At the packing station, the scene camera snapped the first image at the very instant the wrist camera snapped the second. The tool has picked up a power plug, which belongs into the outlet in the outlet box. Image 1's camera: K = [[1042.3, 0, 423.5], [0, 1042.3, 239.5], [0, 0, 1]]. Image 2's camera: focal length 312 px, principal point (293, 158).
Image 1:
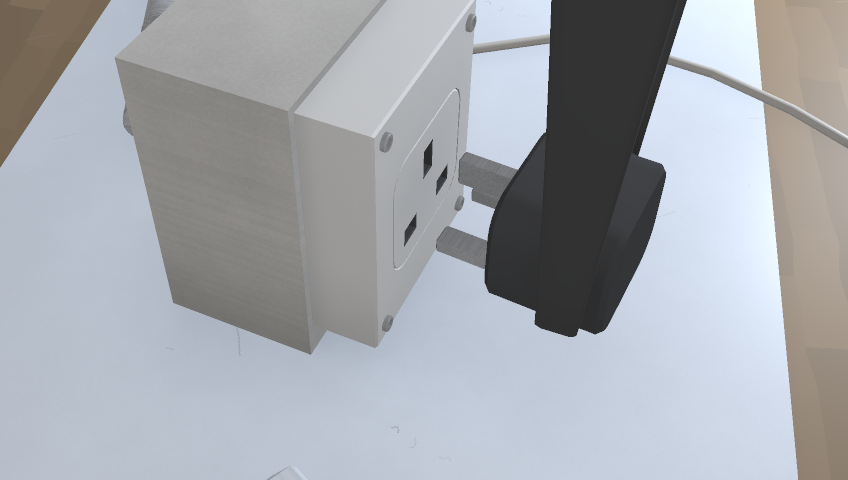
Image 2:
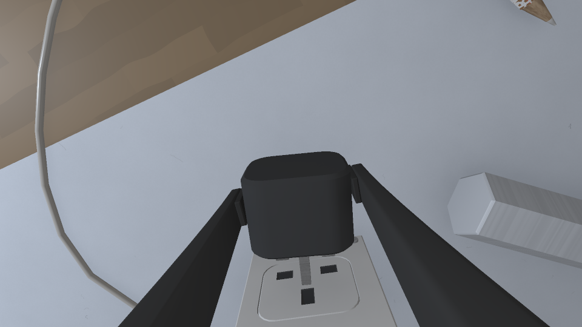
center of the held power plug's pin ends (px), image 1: (459, 187)
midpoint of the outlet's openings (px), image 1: (427, 179)
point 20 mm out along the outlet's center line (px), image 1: (495, 200)
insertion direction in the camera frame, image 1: [-0.92, -0.31, 0.26]
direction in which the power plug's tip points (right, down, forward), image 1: [-0.89, -0.34, 0.31]
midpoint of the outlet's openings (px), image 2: (307, 284)
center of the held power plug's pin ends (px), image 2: (306, 268)
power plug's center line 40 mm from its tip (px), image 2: (297, 186)
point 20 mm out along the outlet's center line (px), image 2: (300, 247)
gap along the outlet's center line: 10 mm
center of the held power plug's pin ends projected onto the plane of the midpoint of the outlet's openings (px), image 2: (309, 287)
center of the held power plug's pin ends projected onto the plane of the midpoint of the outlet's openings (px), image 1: (426, 176)
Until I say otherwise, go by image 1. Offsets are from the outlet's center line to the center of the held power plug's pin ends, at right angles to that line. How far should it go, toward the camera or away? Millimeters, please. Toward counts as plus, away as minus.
-2 mm
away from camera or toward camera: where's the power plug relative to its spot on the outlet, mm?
toward camera, 2 mm
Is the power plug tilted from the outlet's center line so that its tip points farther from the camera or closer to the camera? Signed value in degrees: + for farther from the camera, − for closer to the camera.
3
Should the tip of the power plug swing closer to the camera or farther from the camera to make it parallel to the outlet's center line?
closer
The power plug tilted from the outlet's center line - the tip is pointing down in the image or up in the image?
up
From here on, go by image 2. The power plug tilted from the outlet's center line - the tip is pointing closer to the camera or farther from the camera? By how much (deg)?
farther, 1°
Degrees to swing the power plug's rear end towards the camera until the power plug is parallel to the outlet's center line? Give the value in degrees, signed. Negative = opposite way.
-1
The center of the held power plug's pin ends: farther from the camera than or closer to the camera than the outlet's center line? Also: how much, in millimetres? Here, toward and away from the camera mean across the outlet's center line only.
closer, 2 mm
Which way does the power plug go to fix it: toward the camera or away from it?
Away from the camera, 2 mm.
